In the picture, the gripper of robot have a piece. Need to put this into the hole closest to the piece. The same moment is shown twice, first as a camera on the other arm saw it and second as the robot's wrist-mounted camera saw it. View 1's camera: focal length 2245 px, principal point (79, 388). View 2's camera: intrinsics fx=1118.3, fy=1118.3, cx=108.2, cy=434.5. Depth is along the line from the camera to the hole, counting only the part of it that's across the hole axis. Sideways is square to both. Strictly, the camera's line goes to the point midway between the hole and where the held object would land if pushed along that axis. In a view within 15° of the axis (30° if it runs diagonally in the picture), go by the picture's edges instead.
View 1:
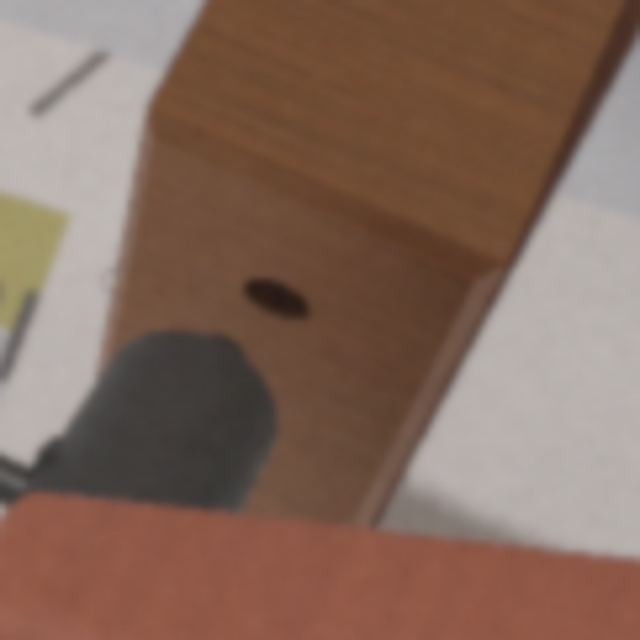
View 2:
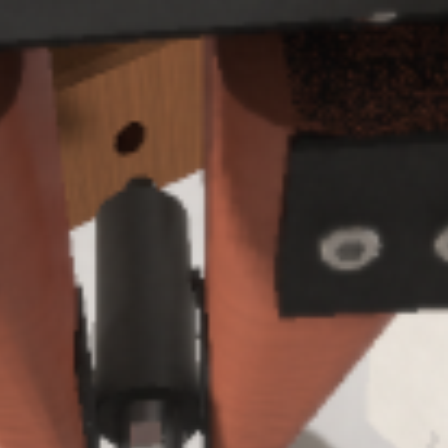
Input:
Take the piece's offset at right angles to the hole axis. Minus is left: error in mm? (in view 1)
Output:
-2 mm

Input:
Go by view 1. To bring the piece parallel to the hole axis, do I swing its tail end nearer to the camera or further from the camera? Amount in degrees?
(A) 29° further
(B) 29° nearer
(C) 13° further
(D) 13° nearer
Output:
A

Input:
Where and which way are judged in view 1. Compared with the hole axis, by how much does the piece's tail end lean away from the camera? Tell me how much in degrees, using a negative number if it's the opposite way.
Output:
-29

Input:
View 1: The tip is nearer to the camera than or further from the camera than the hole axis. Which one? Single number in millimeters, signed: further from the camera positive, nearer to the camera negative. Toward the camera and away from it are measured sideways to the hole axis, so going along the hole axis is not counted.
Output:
-3

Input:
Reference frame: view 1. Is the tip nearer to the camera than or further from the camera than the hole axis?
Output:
nearer
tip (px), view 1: (216, 359)
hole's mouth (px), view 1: (276, 299)
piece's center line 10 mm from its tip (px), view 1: (175, 432)
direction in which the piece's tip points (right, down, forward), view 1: [0.33, -0.50, 0.80]
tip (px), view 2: (140, 188)
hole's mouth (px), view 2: (130, 139)
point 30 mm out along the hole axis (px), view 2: (248, 261)
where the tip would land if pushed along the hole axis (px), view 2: (111, 157)
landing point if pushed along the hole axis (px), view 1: (262, 269)
